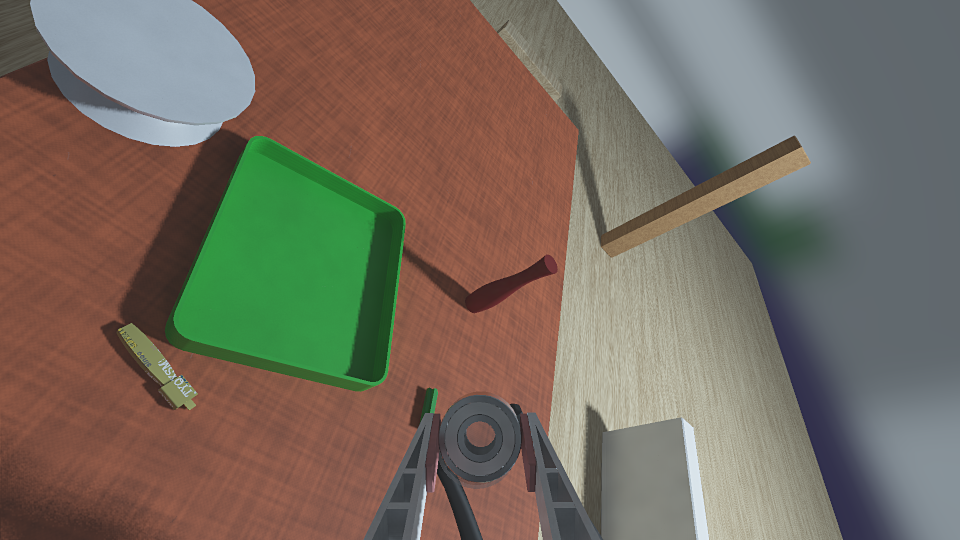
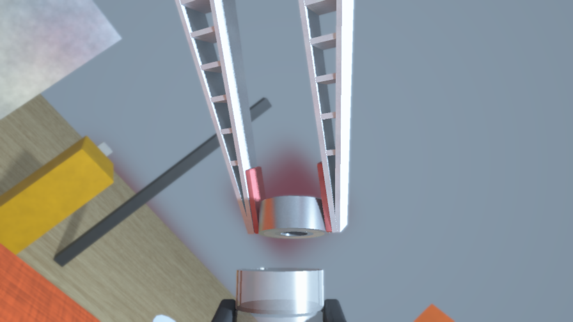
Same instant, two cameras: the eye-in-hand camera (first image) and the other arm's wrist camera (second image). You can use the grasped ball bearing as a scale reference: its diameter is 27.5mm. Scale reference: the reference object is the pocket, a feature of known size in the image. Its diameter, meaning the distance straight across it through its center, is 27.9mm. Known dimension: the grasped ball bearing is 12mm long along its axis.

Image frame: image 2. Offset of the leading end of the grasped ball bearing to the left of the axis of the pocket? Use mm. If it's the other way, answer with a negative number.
-5
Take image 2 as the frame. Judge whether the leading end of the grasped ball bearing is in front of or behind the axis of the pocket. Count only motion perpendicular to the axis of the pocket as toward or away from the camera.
Behind
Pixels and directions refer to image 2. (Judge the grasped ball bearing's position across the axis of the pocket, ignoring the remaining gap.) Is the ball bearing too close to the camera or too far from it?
Too far
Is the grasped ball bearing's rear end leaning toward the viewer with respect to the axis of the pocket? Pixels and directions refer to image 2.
No
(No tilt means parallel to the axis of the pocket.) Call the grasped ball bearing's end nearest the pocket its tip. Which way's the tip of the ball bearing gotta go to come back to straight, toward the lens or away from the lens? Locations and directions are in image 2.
Away
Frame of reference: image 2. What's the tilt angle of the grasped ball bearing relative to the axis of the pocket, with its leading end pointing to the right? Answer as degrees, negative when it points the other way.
0
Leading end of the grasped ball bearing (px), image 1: (480, 431)
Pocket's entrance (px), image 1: (476, 447)
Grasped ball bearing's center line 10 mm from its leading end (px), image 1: (480, 437)
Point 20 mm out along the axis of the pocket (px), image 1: (476, 466)
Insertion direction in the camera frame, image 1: [0.00, 0.08, 1.00]
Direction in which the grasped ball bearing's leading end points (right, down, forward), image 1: [0.03, 0.18, 0.98]
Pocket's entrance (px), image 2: (279, 269)
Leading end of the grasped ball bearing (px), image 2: (294, 233)
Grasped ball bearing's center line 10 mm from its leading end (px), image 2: (294, 208)
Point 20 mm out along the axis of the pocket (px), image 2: (280, 213)
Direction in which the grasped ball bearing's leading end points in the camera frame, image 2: [-0.01, 0.94, -0.33]
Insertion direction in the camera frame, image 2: [0.00, 0.97, -0.23]
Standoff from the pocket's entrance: 13 mm
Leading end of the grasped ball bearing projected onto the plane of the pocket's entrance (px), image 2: (294, 268)
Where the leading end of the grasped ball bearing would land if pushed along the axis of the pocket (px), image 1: (480, 421)
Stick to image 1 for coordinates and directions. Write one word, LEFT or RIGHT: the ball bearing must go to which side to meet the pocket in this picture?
LEFT
